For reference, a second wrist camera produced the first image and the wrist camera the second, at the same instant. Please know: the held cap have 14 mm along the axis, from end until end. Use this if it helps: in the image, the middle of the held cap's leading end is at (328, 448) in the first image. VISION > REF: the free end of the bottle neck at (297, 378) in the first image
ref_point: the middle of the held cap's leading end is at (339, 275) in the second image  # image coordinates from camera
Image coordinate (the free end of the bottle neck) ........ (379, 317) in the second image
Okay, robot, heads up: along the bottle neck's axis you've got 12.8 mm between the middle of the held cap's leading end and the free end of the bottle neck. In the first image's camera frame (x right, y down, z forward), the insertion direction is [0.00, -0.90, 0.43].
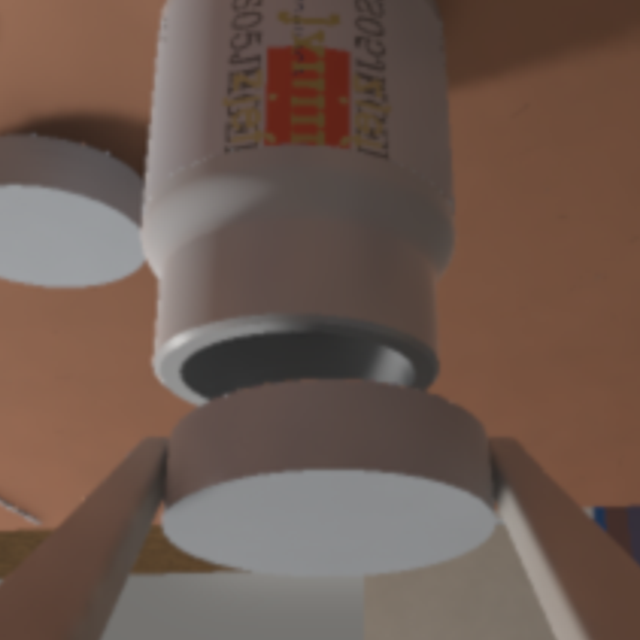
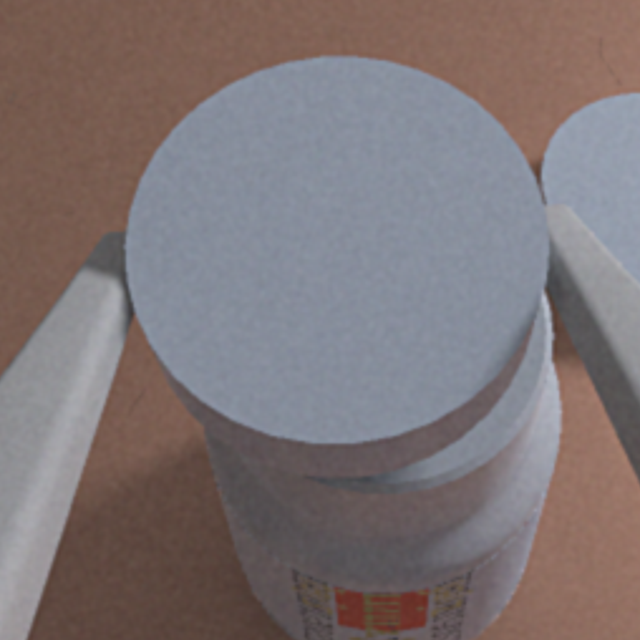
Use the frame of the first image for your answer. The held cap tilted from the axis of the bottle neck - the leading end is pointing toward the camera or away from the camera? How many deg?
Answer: Away, 6°
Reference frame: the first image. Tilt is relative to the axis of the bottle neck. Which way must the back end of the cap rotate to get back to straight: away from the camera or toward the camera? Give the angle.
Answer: Away from the camera, 6°
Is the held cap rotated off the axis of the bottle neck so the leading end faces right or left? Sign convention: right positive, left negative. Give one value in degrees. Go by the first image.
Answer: 0
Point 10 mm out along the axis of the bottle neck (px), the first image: (296, 433)
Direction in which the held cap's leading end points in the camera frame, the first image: [-0.01, -0.86, 0.52]
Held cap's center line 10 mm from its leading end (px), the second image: (336, 243)
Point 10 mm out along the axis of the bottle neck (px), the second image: (379, 281)
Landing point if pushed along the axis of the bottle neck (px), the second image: (342, 321)
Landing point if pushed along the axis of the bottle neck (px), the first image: (328, 377)
